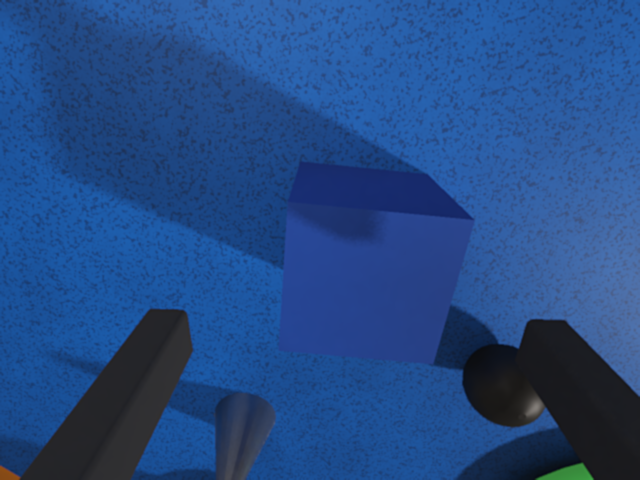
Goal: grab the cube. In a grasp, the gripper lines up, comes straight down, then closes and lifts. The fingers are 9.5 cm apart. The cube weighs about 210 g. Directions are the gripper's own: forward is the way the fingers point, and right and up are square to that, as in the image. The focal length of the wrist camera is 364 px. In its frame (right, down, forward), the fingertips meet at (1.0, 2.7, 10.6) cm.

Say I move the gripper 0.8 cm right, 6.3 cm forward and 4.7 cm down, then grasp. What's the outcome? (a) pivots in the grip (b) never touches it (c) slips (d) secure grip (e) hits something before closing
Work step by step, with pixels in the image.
Open fingertips: (260, 325) and (450, 330)
Their height above the table: 2.5 cm
Way in: clear.
Between the pads: nothing. They close 0.3 cm to the side of it.
Answer: b
